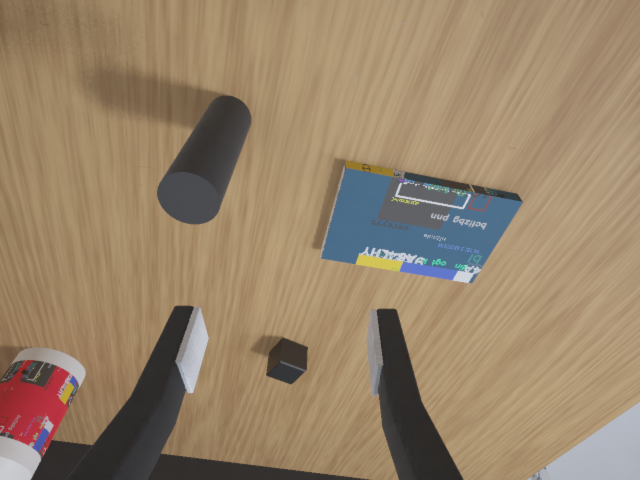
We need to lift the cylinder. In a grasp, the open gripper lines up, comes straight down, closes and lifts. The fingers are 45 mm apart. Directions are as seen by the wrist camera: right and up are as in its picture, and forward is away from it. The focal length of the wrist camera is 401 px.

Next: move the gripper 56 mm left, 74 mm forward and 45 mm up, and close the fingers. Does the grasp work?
Yes
